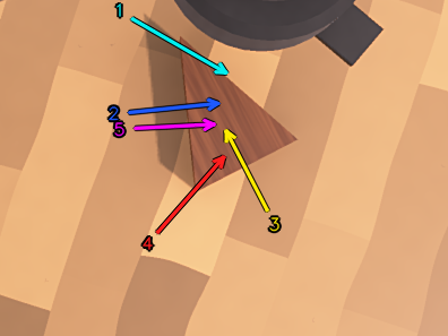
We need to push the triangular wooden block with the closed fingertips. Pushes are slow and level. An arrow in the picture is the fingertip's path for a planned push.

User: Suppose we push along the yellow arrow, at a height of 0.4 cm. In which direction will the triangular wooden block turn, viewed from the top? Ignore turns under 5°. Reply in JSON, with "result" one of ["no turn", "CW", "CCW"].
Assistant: {"result": "no turn"}
